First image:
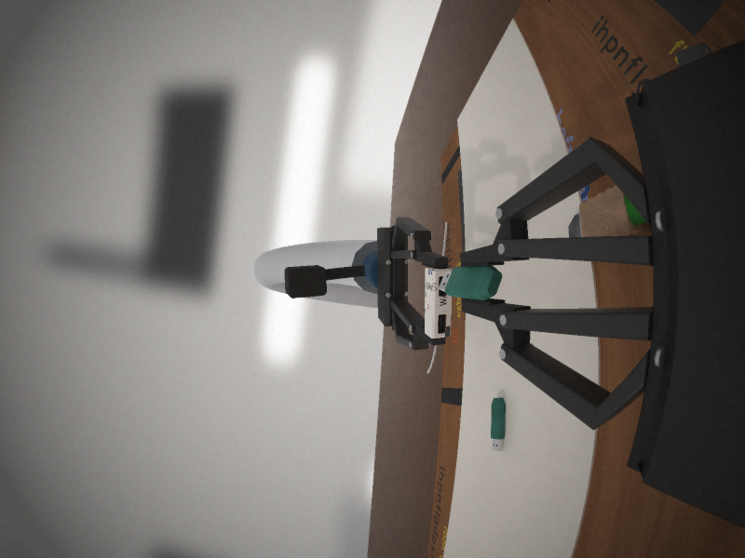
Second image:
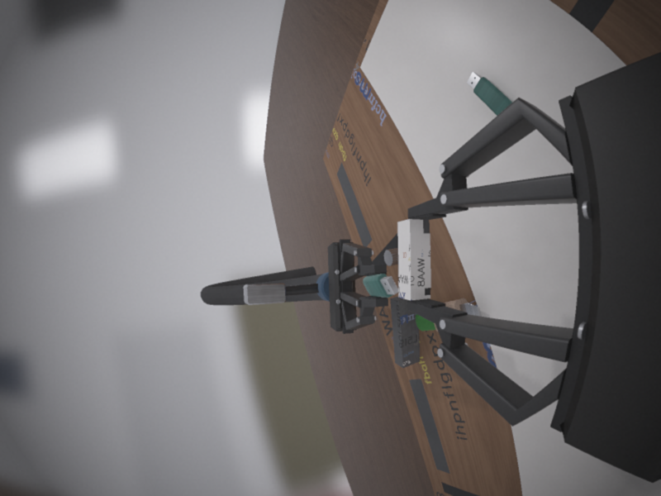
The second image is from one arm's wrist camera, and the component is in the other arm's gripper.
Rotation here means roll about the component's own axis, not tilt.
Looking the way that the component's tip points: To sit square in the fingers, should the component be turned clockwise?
No
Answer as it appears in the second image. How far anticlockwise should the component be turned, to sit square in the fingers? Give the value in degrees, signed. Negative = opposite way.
-27
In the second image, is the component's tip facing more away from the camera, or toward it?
Toward
